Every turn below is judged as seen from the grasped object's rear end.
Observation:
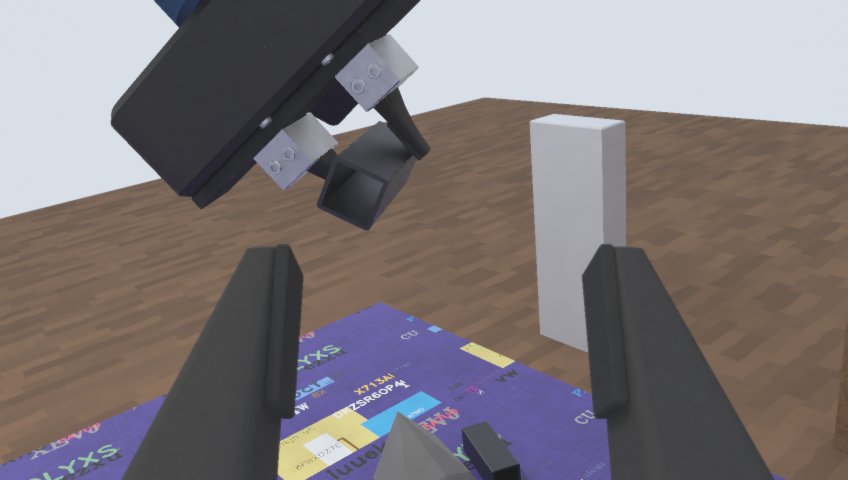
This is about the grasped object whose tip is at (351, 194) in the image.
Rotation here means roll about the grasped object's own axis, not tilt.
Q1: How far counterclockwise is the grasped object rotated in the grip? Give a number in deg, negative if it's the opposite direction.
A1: -24.3

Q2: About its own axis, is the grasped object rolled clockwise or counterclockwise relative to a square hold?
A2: clockwise

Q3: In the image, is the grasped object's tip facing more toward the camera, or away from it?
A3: toward
